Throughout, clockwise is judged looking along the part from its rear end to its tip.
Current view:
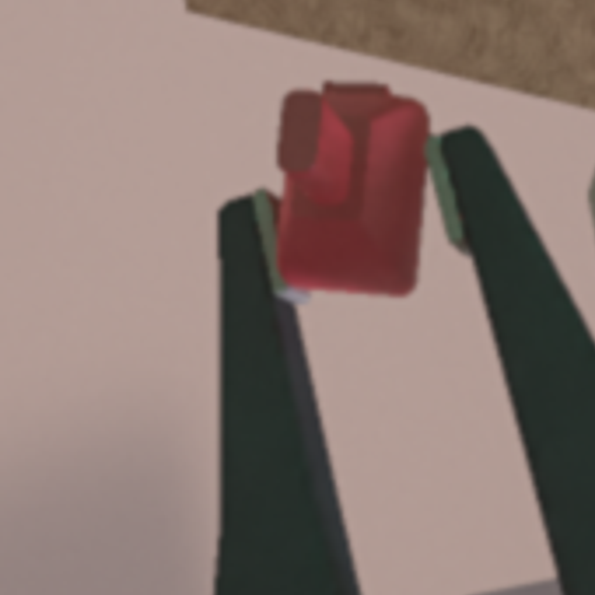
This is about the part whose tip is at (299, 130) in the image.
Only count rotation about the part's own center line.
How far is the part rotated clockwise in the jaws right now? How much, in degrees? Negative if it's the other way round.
-19.8

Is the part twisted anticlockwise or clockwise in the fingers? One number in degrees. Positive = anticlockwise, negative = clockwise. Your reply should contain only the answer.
19.8

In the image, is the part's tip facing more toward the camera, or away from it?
Toward
